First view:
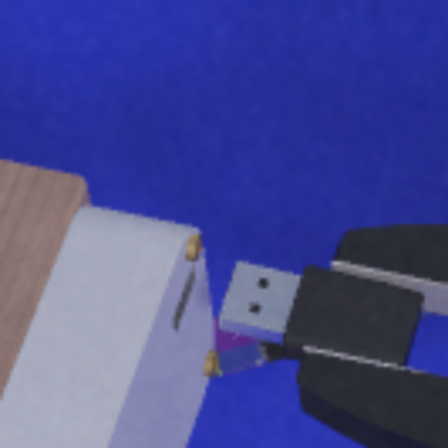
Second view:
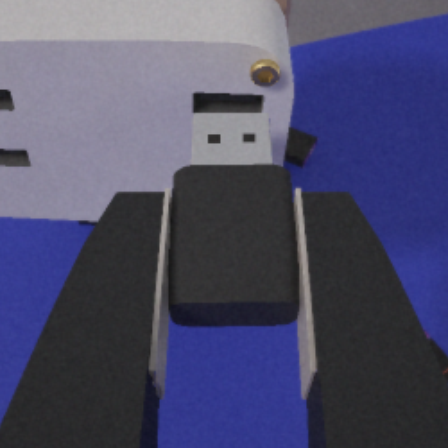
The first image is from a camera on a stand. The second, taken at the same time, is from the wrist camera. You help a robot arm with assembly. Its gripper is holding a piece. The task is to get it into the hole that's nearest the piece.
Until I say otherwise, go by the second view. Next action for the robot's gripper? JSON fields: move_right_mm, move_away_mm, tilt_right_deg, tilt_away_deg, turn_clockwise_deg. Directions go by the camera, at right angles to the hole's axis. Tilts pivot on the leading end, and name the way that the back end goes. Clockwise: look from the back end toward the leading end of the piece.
{"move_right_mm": -0.5, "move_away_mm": 3.6, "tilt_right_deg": -1, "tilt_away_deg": -4, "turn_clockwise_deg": 3}
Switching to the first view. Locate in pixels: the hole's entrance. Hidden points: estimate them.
(184, 298)
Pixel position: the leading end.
(228, 295)
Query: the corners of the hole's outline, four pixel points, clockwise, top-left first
(193, 262), (195, 278), (175, 335), (172, 319)
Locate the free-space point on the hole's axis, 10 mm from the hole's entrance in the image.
(238, 310)
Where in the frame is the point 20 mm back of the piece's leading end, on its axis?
(337, 320)
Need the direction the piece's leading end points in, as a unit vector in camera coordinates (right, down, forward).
[-0.97, -0.23, 0.08]
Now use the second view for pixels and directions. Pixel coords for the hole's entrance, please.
(227, 104)
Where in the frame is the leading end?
(231, 121)
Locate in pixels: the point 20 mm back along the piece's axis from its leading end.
(232, 225)
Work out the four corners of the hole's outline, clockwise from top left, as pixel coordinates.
(192, 92), (264, 94), (262, 116), (192, 114)
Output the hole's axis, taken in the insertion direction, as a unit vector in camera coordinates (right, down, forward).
[0.00, -0.74, 0.67]
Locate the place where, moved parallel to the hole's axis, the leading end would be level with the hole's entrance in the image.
(231, 88)
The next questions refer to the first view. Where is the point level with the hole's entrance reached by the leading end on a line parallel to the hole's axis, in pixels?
(183, 285)
